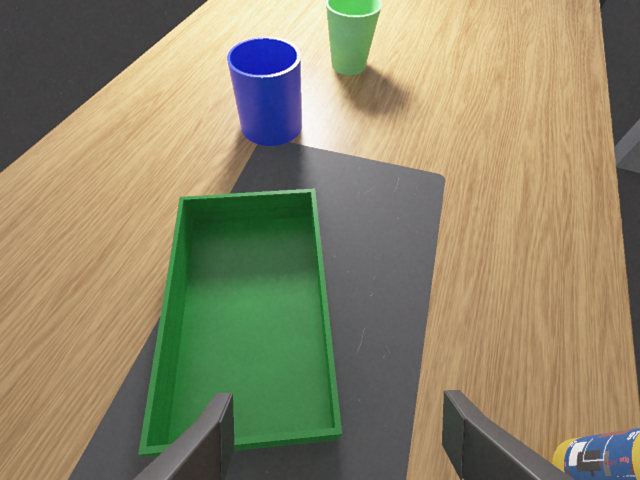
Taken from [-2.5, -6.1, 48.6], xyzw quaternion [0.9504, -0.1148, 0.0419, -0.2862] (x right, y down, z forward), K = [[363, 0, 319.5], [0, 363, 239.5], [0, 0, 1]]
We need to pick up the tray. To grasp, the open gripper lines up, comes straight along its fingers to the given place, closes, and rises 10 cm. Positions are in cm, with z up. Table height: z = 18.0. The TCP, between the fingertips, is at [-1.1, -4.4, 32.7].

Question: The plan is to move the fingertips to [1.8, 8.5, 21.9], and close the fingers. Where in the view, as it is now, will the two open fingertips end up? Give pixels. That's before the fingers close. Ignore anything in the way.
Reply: [274, 265] and [372, 264]

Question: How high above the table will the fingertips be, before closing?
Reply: 3.9 cm

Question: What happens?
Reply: It's held firmly, and lifts cleanly.

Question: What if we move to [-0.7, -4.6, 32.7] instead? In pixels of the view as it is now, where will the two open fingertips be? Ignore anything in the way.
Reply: [244, 423] and [453, 420]

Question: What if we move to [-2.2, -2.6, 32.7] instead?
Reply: [202, 380] and [400, 378]

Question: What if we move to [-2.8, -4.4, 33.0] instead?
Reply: [186, 431] and [404, 428]

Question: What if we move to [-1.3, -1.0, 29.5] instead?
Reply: [233, 360] and [393, 358]
